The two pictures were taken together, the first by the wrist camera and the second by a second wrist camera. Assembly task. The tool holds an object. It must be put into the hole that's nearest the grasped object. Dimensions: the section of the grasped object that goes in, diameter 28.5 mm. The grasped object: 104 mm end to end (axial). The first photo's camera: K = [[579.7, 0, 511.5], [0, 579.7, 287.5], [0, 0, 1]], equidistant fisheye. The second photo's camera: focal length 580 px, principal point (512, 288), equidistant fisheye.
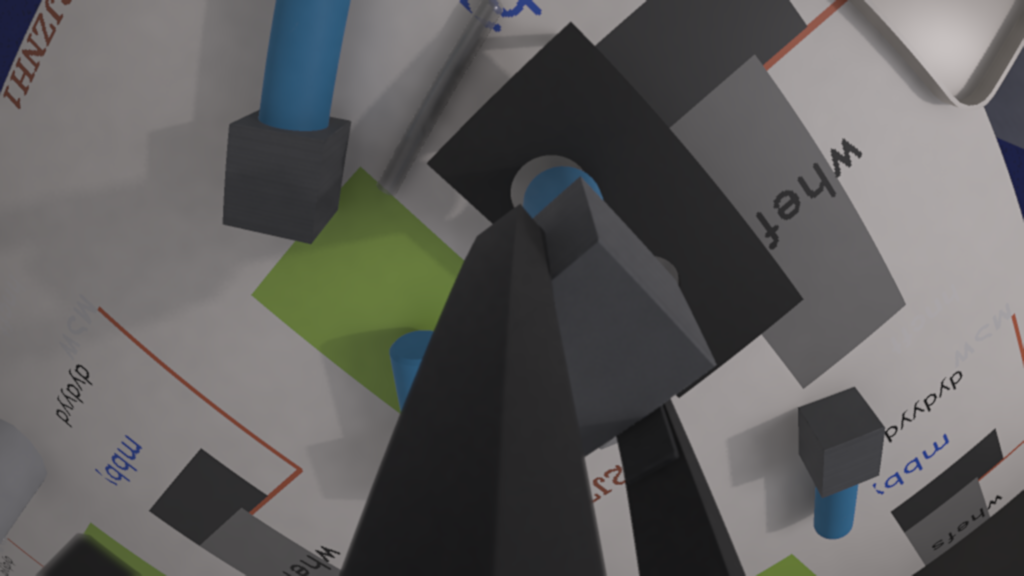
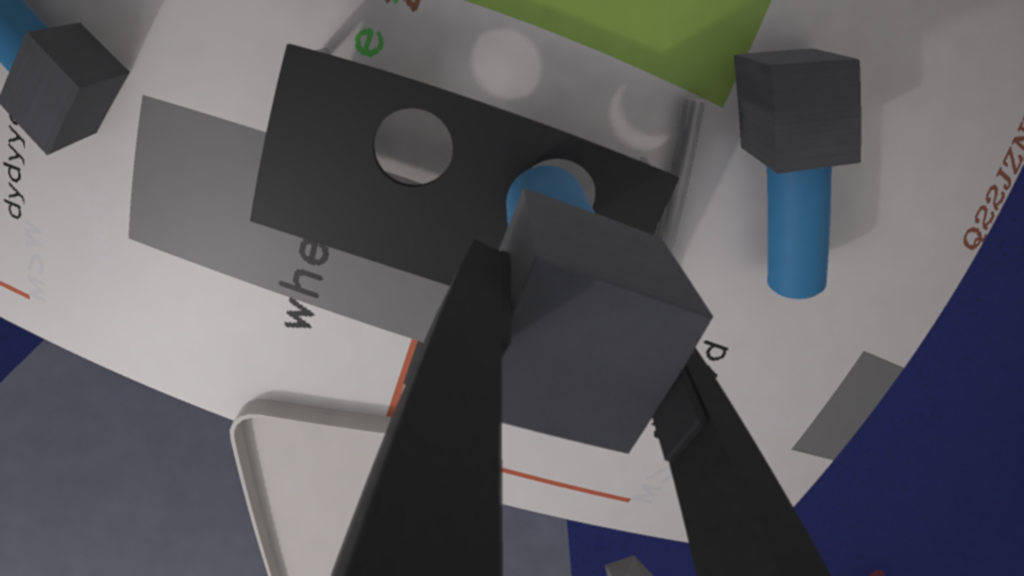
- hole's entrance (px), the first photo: (550, 194)
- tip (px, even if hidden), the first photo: (562, 202)
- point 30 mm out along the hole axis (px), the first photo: (557, 222)
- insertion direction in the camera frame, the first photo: [0.00, -0.46, 0.89]
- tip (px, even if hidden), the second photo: (545, 201)
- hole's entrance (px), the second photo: (556, 197)
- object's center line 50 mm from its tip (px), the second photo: (560, 258)
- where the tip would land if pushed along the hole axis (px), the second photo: (544, 197)
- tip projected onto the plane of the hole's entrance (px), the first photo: (561, 198)

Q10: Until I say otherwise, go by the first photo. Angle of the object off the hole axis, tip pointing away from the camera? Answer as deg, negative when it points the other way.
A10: 1

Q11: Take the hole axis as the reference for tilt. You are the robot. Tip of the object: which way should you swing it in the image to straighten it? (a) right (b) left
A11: b

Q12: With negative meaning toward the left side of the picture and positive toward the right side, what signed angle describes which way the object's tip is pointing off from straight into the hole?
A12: +2°

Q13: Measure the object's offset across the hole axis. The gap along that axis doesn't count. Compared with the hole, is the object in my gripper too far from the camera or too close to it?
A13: It's too far from the camera.

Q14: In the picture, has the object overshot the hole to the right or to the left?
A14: It has overshot to the right.

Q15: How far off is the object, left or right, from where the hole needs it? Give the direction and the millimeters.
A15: 3.4 mm right

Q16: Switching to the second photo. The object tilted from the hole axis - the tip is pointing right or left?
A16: left
